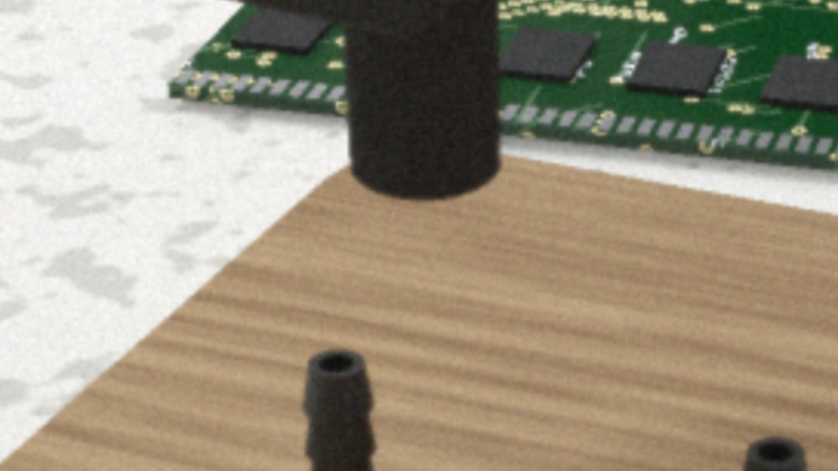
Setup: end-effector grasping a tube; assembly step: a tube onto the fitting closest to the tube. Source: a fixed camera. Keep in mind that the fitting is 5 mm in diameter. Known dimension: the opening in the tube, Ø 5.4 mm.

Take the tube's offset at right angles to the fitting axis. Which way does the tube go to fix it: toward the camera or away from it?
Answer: Away from the camera, 4.2 mm.
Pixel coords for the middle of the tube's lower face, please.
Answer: (425, 167)
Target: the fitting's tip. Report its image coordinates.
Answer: (336, 363)
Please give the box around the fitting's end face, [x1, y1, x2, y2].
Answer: [307, 349, 364, 377]
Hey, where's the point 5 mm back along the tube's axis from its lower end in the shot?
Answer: (423, 99)
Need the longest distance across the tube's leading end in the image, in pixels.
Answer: 152 px
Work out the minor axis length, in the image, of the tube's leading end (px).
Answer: 70 px
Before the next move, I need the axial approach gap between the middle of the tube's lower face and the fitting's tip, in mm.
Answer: 16.8 mm
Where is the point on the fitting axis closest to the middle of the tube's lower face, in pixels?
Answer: (324, 143)
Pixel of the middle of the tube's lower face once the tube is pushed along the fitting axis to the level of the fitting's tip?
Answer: (433, 389)
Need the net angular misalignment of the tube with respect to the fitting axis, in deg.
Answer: 1.8°
